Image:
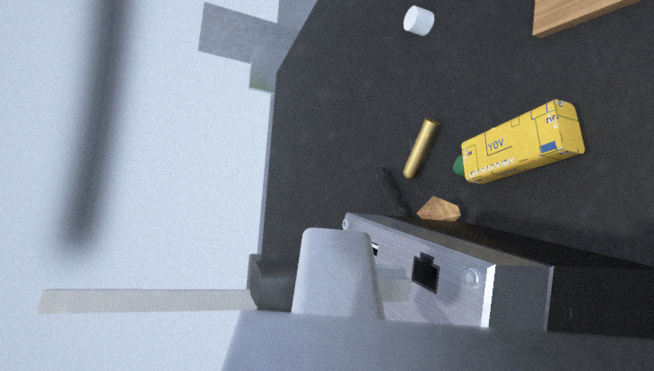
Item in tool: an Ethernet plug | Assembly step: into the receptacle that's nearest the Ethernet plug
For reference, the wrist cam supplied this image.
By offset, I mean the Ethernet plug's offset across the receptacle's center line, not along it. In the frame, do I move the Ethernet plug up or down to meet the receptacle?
up
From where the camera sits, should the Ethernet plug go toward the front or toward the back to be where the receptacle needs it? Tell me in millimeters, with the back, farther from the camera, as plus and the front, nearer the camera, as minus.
+2.6 mm
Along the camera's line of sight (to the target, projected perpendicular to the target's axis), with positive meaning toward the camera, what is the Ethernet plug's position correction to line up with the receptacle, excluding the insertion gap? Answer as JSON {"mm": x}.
{"mm": -2.6}
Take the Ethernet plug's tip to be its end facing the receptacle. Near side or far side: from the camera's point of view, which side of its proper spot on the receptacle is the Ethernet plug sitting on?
Near side
